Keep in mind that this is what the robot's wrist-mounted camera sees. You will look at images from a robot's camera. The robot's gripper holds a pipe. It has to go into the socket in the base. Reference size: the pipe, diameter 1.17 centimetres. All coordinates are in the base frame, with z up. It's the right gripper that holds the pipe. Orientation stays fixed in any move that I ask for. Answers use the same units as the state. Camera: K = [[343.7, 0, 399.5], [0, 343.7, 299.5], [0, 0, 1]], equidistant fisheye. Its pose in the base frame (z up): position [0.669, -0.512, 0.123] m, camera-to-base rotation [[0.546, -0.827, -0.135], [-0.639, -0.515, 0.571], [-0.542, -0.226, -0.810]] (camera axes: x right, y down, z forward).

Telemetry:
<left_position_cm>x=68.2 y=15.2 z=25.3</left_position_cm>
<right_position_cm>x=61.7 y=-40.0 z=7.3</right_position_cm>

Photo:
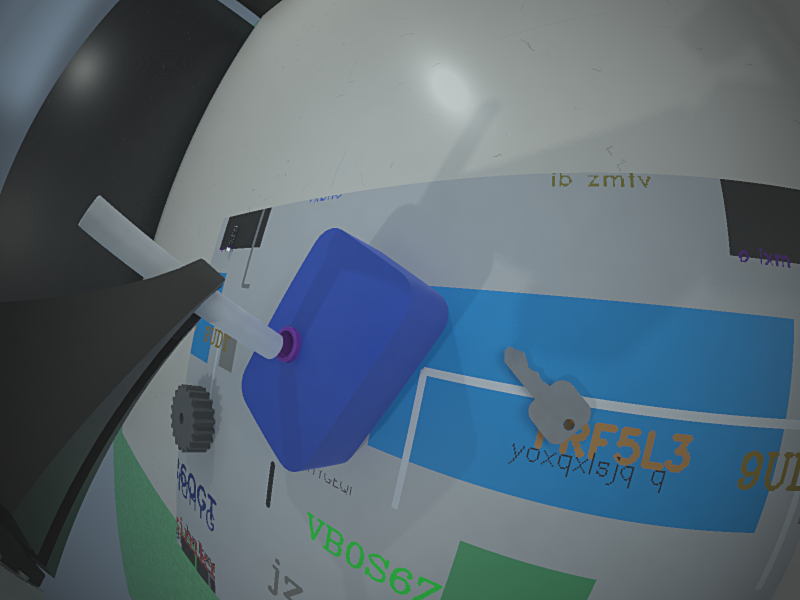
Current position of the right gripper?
x=61.7 y=-40.0 z=7.3
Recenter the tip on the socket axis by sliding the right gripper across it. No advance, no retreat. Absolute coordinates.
x=61.9 y=-40.0 z=7.3
